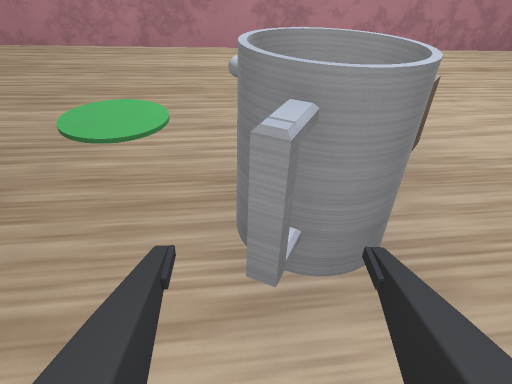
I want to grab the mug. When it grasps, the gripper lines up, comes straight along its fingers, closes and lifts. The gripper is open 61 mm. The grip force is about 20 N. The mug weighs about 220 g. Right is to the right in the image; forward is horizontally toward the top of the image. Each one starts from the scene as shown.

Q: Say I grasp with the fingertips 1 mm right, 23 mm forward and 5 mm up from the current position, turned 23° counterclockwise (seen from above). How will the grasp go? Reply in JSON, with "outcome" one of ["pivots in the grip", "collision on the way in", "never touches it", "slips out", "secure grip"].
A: {"outcome": "collision on the way in"}

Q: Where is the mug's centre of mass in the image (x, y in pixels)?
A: (314, 164)

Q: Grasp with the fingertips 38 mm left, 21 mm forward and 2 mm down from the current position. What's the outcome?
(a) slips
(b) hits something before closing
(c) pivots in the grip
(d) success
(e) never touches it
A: b

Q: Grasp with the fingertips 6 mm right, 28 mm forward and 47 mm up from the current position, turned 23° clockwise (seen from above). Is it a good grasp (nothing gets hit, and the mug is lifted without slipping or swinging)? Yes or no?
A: No

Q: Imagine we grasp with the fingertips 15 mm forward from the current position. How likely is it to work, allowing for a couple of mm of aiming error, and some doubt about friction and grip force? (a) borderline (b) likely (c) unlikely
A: b

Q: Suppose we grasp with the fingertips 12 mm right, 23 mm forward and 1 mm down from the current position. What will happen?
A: It's held firmly, and lifts cleanly.

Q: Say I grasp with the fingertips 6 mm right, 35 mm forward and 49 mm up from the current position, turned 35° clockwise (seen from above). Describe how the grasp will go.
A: A finger catches its edge, and pushes it aside.
